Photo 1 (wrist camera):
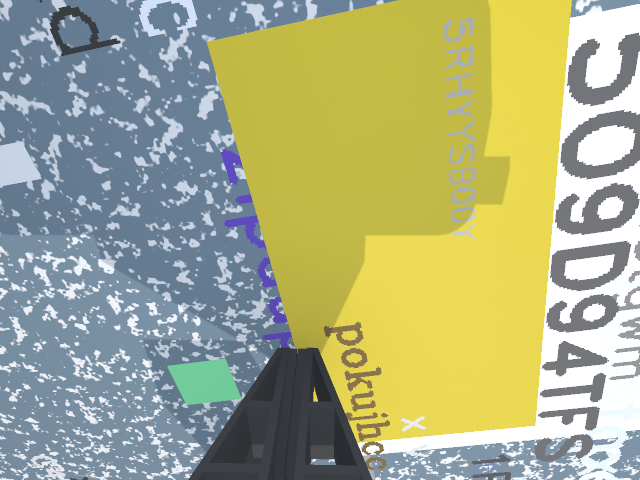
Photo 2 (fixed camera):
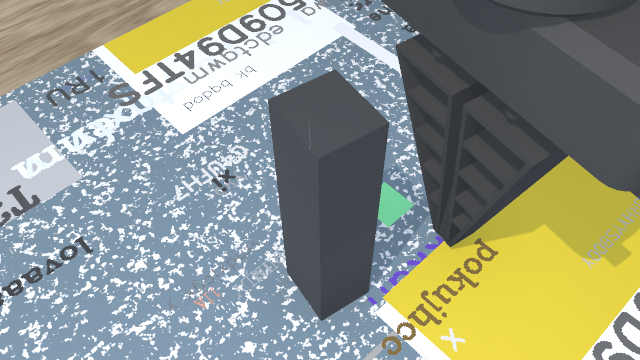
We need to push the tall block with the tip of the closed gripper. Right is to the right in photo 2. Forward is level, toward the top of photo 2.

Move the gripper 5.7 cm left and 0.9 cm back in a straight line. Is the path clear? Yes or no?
No
